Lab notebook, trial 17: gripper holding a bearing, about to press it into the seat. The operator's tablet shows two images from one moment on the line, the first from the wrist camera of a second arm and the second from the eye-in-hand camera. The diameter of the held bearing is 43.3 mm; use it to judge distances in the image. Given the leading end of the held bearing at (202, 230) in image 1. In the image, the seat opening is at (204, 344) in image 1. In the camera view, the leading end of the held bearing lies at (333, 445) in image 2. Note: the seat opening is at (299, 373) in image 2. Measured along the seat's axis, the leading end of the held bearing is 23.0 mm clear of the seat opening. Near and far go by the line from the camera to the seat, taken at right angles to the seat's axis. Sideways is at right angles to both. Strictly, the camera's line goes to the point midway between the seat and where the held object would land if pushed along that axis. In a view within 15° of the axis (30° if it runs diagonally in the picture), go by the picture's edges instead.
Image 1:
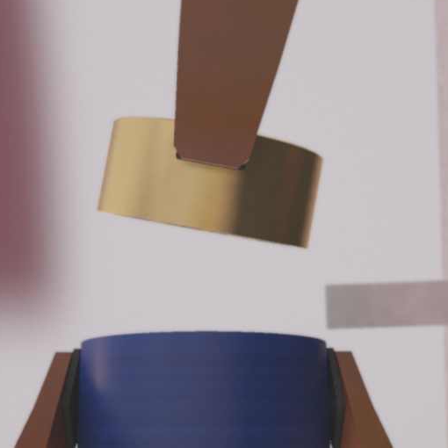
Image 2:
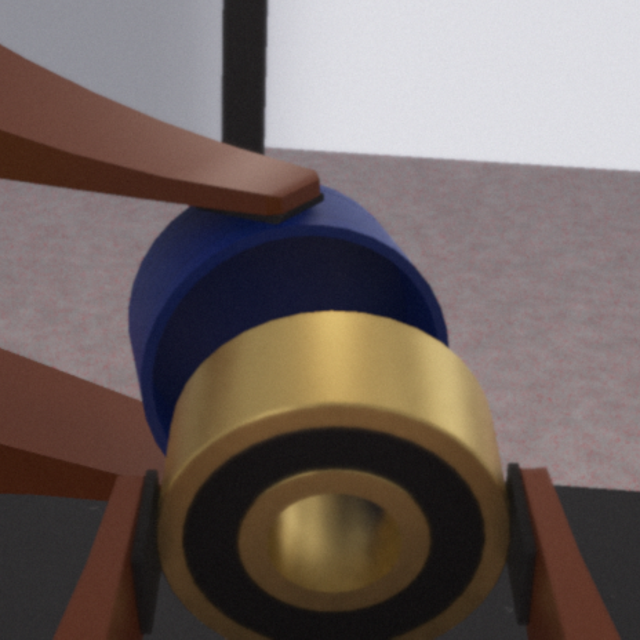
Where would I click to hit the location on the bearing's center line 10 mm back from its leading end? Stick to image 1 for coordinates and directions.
(211, 181)
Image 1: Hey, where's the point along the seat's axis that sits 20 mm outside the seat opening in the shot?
(204, 244)
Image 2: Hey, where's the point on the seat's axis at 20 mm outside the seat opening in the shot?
(329, 436)
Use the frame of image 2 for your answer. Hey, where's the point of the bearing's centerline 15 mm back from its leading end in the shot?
(334, 524)
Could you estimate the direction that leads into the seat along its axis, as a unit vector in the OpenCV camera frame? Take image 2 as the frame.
[-0.26, -0.35, 0.90]
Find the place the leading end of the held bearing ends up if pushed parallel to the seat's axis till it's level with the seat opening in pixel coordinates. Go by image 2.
(298, 371)
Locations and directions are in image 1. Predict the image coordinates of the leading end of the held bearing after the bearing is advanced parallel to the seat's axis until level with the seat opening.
(202, 344)
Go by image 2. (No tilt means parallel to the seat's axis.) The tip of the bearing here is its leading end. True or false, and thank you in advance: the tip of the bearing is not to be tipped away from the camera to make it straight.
False
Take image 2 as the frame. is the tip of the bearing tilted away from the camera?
no
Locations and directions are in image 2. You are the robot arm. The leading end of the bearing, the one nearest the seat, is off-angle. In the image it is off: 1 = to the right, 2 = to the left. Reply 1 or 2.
1
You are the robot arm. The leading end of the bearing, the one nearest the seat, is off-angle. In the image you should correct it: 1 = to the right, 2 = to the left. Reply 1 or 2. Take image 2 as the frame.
2
